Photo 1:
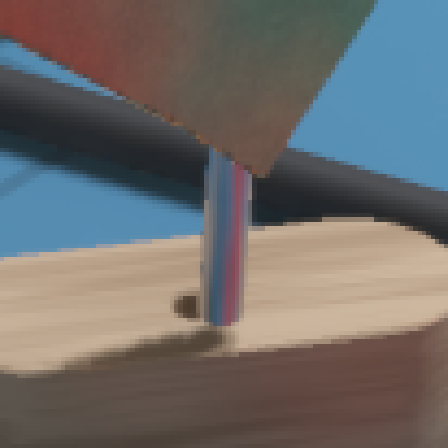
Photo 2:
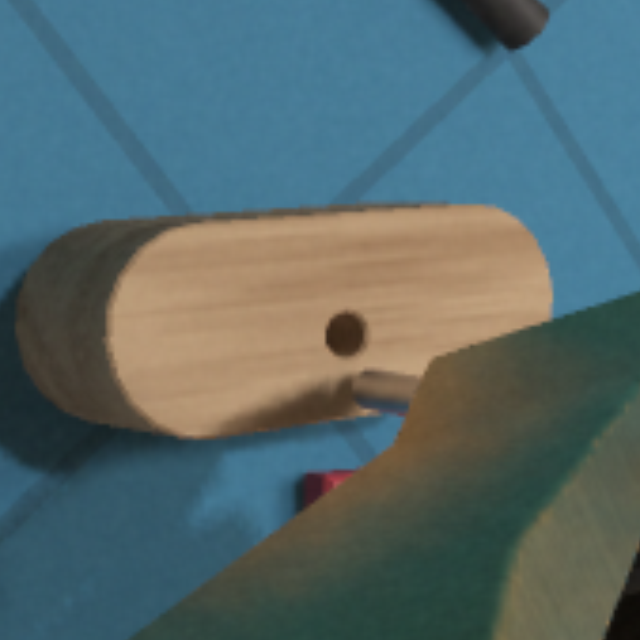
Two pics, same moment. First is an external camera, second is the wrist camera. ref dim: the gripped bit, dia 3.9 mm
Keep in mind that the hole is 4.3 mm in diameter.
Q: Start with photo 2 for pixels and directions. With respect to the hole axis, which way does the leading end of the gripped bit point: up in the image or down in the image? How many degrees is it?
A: up, 2°
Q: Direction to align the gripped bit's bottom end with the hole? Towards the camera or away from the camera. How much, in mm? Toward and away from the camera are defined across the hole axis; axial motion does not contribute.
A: towards, 2 mm
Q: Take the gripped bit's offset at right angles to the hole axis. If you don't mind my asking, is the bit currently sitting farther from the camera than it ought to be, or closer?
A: farther
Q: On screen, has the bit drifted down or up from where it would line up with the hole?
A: Down
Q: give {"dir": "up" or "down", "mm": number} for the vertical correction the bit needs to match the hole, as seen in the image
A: {"dir": "up", "mm": 5}
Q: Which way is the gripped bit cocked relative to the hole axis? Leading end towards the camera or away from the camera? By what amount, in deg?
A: towards, 2°
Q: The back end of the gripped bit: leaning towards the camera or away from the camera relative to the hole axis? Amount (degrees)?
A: away, 2°
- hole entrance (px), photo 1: [196, 304]
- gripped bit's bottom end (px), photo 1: [220, 316]
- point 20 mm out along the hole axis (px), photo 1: [202, 110]
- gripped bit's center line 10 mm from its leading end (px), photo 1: [226, 221]
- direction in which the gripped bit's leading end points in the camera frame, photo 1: [-0.02, 0.86, 0.52]
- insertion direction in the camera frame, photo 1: [0.01, 0.87, 0.49]
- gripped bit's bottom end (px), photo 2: [367, 388]
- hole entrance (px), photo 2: [346, 335]
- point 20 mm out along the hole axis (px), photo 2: [472, 347]
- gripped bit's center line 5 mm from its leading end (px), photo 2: [398, 394]
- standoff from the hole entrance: 2 mm
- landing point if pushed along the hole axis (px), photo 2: [357, 387]
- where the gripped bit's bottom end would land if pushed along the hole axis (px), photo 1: [219, 333]
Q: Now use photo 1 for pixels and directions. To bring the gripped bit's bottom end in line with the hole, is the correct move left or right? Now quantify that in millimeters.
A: left, 2 mm
